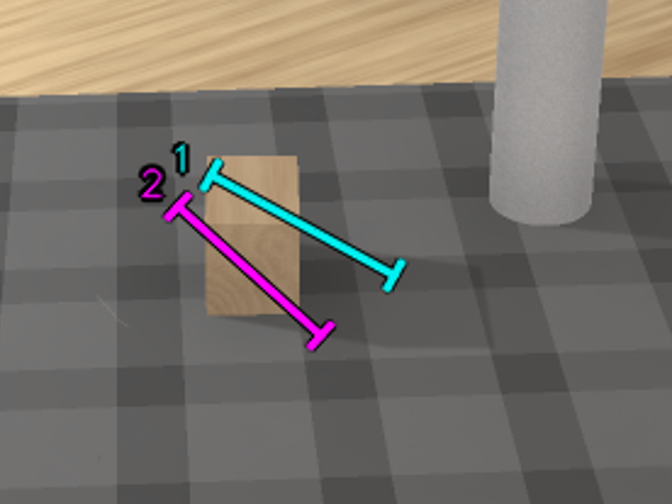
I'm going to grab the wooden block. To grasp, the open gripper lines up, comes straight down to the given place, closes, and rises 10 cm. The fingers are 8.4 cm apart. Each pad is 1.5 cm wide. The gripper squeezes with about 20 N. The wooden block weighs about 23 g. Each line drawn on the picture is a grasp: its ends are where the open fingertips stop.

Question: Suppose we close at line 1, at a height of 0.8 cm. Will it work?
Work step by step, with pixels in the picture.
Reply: Open fingertips: (211, 175) and (394, 275)
Way in: clear.
The fingers overlap it by 2.5 cm from their tips.
They meet a corner or a slope.
That's too steep for friction to hold.
Answer: No.
